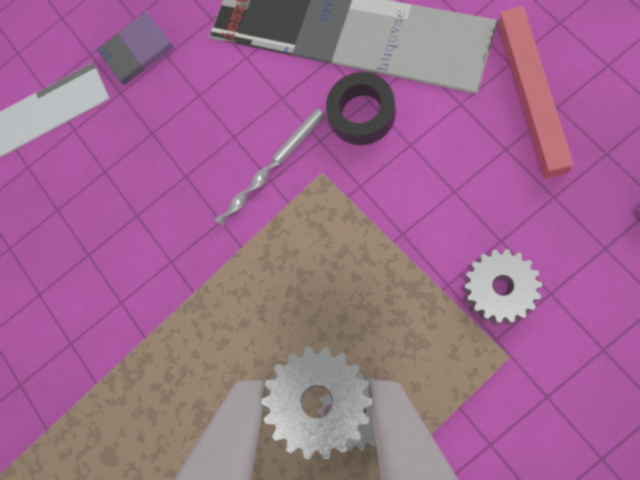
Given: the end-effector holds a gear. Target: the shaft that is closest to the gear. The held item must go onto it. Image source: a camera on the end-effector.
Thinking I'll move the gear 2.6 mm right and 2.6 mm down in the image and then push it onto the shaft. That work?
No. Tilt the gear's tail end 9° left and 2° down in the image, pivoting on its leading end. Then make that move, and push it straight on.
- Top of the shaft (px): (331,415)
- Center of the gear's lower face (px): (317,403)
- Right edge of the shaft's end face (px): (339,415)
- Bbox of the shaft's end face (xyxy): [324, 407, 339, 422]
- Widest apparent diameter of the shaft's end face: 16 px
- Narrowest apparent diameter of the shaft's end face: 15 px
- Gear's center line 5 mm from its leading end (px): (316,402)
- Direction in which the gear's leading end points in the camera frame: [0.00, 0.28, 0.96]

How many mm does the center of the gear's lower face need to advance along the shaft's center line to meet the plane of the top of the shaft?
Hard to tell from nearly end-on: roughly 0 to 15 mm. A look from the side would settle it.
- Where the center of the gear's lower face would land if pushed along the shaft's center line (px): (320,403)
